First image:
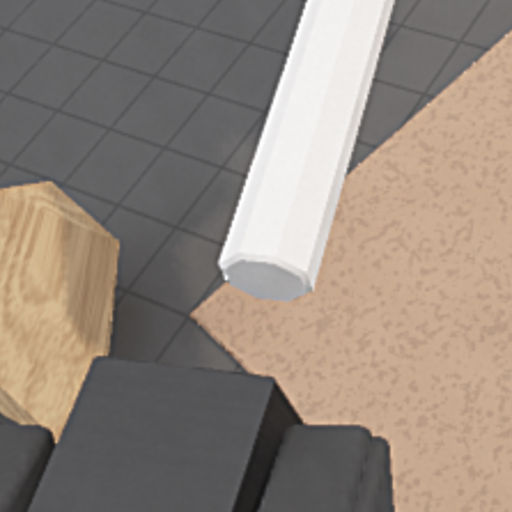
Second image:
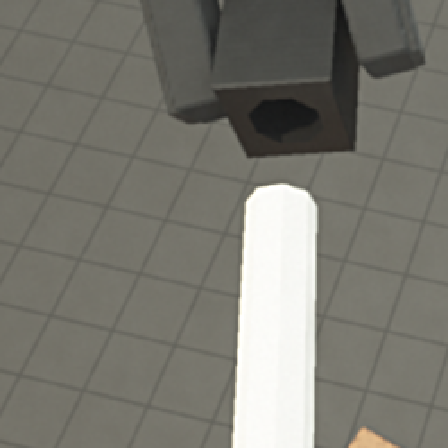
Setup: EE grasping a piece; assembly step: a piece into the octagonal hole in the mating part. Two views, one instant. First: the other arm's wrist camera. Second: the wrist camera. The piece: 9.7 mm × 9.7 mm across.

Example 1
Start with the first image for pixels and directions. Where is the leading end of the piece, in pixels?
[265, 281]
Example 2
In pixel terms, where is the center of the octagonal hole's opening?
[215, 403]
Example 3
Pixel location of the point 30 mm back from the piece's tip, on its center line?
[330, 67]
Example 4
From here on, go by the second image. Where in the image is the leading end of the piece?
[281, 201]
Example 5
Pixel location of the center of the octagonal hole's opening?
[286, 121]
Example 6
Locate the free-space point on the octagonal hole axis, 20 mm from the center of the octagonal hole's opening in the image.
[276, 224]
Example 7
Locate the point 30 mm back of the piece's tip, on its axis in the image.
[275, 376]
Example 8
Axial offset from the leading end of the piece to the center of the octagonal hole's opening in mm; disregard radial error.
14.8 mm
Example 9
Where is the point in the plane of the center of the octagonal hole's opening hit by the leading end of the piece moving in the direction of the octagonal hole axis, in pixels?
[288, 127]
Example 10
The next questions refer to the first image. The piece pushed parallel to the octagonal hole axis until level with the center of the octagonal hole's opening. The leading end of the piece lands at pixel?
[219, 409]
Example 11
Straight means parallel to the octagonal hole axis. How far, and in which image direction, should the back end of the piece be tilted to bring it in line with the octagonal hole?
2° to the right
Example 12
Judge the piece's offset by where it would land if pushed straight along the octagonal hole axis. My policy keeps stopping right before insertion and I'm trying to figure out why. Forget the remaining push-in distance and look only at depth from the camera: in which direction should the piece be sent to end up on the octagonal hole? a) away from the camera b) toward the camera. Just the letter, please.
b
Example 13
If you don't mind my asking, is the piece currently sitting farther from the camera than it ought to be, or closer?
farther
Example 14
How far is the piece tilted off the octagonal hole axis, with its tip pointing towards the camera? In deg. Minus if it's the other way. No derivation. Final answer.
2
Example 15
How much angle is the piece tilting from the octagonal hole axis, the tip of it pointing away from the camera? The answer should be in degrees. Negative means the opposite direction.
-2
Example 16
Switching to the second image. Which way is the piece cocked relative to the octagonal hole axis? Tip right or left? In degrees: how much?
Left, 3°
